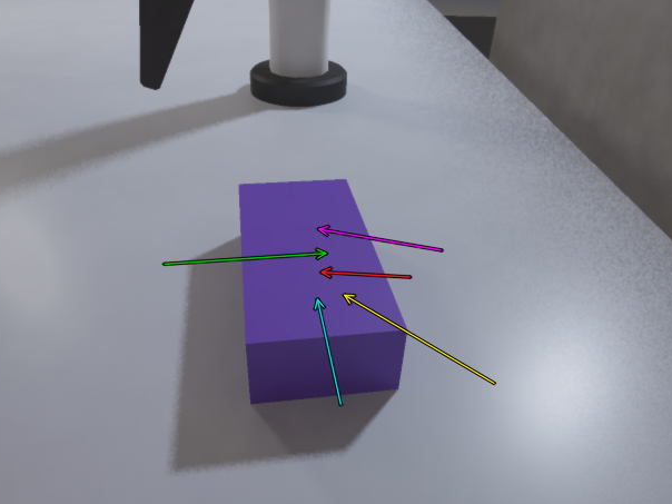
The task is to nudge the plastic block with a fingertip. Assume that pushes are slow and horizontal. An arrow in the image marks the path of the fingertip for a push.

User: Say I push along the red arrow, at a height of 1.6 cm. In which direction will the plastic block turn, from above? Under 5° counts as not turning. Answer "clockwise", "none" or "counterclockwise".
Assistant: none
